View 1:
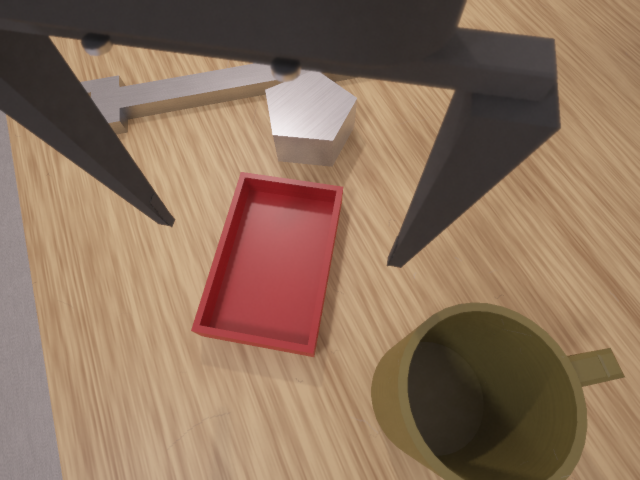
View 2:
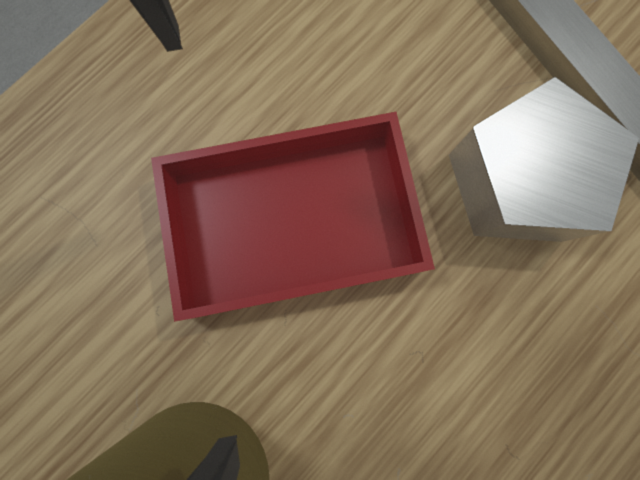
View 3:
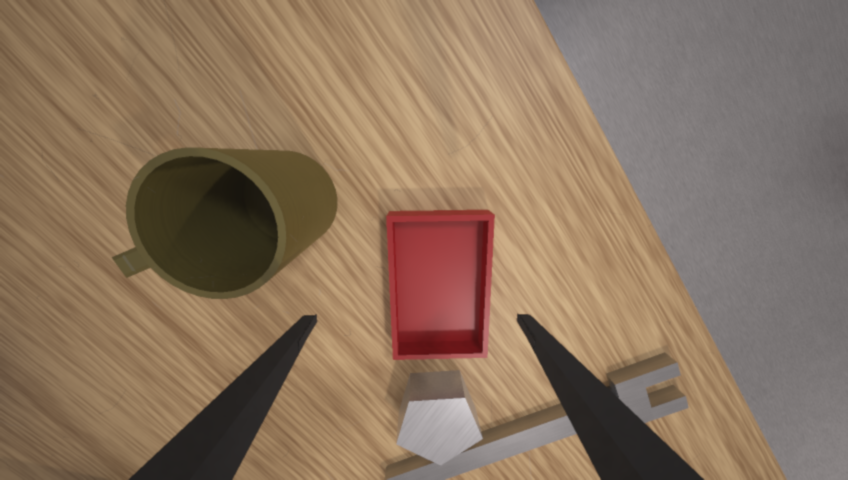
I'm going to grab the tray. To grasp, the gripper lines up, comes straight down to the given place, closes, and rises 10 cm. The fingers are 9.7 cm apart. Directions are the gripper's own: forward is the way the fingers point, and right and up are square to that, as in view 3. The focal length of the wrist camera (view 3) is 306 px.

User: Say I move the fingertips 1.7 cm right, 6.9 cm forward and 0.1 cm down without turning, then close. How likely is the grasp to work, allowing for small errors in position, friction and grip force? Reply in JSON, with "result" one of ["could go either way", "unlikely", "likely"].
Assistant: {"result": "could go either way"}

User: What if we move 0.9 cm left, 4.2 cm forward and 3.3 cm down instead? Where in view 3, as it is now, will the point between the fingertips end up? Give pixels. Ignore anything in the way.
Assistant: (403, 330)

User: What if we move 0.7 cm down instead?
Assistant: (418, 330)

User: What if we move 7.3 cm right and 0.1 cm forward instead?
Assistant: (566, 316)

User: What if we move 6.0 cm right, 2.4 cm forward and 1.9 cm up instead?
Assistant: (526, 263)
